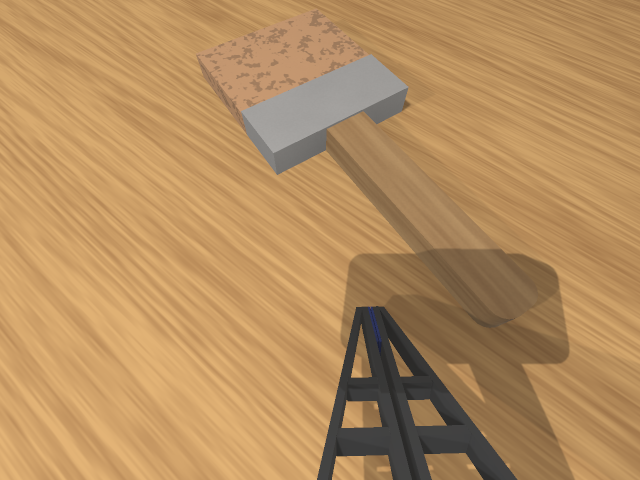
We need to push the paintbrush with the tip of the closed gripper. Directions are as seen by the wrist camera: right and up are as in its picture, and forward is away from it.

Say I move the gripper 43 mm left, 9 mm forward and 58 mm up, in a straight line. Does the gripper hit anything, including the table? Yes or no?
No
